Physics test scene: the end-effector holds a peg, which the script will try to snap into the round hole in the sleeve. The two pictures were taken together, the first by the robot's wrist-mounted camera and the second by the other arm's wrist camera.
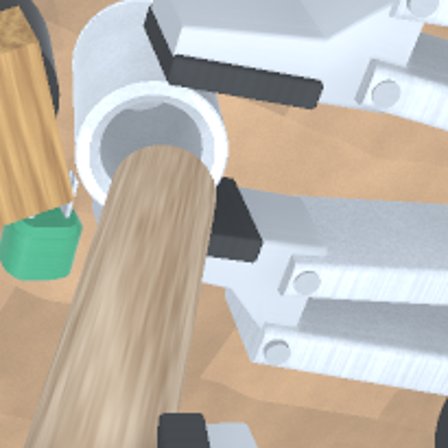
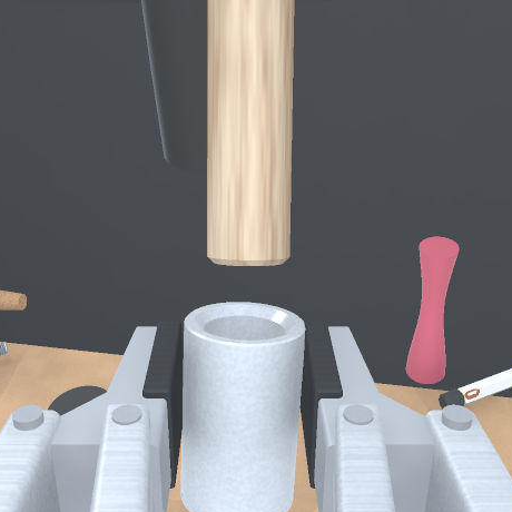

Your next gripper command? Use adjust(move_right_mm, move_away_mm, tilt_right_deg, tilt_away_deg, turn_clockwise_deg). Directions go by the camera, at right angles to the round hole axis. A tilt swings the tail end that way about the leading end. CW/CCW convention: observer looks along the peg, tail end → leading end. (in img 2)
adjust(-0.1, 1.1, 2, -10, 0)
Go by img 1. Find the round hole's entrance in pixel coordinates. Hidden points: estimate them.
x=151, y=154
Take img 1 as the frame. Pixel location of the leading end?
x=164, y=190
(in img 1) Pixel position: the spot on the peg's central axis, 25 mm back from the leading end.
x=143, y=272
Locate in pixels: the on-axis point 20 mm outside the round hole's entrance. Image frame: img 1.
x=160, y=213
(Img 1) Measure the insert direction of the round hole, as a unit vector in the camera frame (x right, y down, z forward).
[0.00, -0.53, 0.85]
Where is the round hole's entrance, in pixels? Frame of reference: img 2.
x=245, y=321
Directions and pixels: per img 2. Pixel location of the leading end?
x=248, y=262
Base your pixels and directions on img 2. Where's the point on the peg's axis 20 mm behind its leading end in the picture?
x=249, y=154
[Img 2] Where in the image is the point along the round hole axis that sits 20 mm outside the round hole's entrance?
x=249, y=220
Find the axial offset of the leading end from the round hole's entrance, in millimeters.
12
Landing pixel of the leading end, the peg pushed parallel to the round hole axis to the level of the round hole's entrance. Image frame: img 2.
x=245, y=323
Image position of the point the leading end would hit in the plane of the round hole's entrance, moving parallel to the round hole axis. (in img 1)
x=158, y=155
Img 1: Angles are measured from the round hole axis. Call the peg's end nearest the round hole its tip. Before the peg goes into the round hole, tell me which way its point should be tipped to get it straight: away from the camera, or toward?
Toward
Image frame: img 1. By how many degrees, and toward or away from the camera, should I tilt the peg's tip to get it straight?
2.3 degrees, toward the camera.
